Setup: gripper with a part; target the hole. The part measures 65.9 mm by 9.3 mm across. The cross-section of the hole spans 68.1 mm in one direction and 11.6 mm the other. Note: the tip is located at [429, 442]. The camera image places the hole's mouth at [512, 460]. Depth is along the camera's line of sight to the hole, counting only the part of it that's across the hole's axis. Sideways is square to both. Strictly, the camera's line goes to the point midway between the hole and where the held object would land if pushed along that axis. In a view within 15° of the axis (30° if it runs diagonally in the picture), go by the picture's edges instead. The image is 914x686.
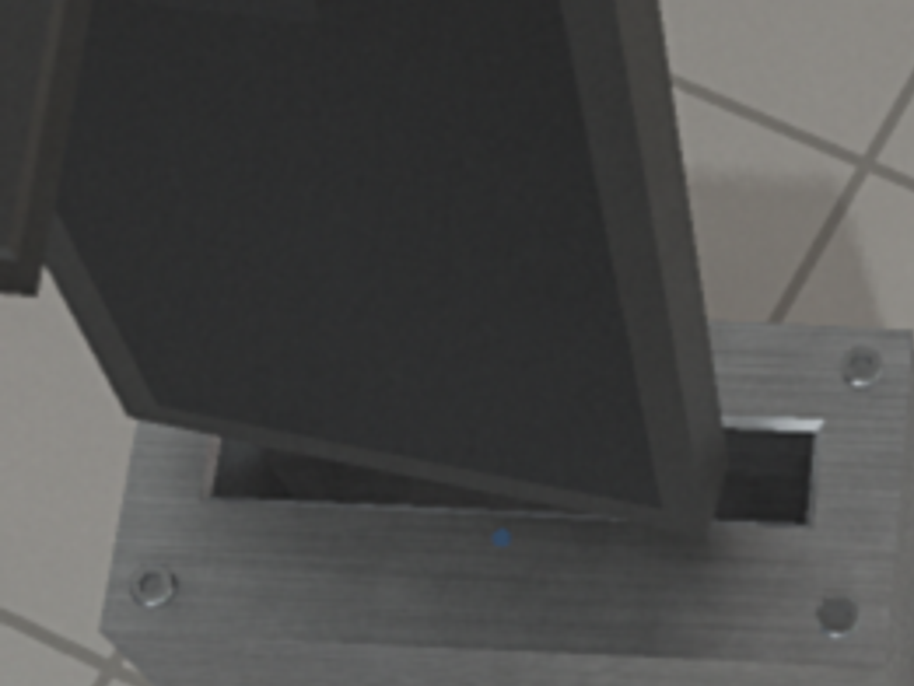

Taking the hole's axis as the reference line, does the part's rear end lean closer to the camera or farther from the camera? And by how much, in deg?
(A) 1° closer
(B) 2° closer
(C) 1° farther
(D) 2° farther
D

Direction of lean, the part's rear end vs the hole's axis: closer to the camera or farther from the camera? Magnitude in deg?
Farther, 2°

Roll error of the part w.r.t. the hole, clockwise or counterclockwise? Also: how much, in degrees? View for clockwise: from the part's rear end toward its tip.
Clockwise, 9°

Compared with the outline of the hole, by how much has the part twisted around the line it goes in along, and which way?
Clockwise, 9°.

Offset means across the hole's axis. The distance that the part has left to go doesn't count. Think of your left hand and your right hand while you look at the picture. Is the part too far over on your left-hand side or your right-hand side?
It's too far over on the left-hand side.

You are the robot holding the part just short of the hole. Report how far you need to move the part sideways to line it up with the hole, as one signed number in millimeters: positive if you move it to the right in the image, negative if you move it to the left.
+7.1 mm

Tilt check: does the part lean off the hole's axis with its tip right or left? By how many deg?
Left, 5°
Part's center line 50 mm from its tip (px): [342, 194]
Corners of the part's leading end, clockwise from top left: [156, 348], [729, 465], [707, 538], [128, 419]
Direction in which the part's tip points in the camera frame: [-0.06, 0.41, 0.91]
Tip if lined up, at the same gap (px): [497, 430]
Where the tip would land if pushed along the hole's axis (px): [446, 472]
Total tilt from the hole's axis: 6°
